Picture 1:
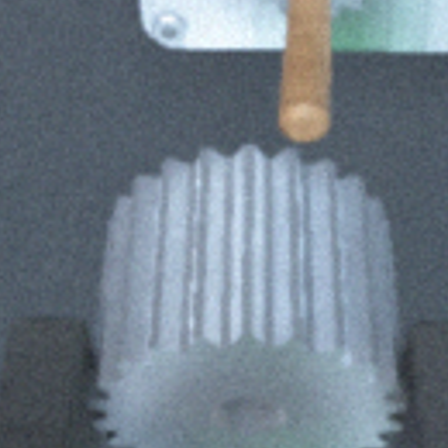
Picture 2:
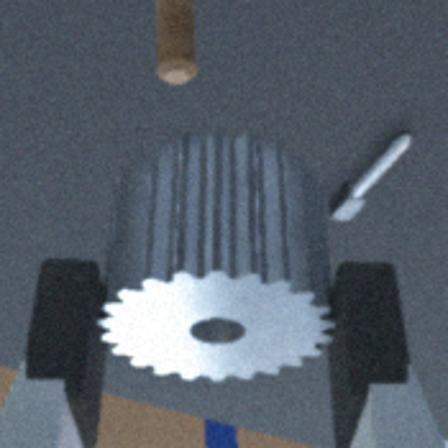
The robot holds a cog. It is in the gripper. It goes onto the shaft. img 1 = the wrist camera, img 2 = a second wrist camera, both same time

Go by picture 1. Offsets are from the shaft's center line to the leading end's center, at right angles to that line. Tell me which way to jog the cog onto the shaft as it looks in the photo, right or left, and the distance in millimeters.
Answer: Right, 6 millimeters
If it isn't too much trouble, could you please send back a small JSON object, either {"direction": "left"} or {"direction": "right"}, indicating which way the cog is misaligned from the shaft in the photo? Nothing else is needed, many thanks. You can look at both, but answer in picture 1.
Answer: {"direction": "left"}
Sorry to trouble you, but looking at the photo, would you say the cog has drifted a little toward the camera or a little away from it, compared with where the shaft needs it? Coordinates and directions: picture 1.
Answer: toward
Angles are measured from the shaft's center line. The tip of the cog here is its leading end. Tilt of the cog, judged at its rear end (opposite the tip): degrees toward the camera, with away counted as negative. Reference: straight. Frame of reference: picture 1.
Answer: -8°
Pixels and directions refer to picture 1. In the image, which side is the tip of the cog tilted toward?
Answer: Left
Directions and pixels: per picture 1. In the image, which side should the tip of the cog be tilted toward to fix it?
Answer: Right
